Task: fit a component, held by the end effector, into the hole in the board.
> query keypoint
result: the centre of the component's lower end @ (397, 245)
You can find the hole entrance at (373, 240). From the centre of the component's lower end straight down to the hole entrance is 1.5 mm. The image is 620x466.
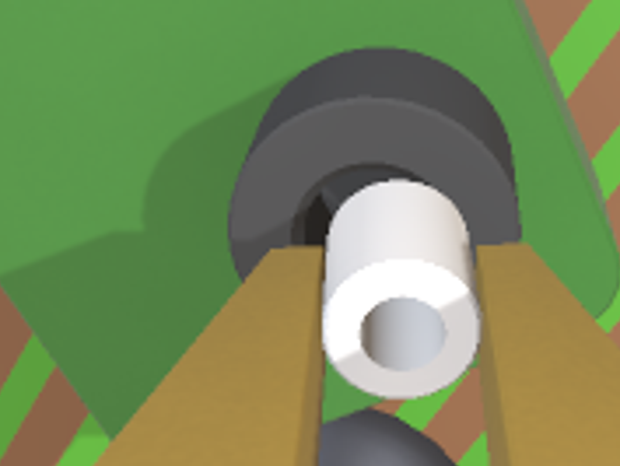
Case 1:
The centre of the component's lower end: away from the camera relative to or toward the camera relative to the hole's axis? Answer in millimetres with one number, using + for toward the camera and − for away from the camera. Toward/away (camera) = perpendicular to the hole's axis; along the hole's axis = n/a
+1

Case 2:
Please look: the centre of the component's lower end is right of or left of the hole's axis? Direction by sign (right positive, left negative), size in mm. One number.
+2

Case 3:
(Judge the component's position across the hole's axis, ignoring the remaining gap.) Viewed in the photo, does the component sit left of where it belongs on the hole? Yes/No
No

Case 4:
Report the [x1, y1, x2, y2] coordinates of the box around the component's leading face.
[327, 180, 468, 306]

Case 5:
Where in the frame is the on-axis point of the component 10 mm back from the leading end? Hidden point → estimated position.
(401, 304)

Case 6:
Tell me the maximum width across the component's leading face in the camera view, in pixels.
141 px

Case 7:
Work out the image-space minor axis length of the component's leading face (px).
125 px

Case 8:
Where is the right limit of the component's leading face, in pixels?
(467, 251)

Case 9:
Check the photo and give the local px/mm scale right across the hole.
11.8

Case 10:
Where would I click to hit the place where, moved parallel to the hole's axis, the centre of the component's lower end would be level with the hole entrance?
(398, 237)

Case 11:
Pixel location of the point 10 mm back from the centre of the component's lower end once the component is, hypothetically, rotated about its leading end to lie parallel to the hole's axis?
(392, 304)
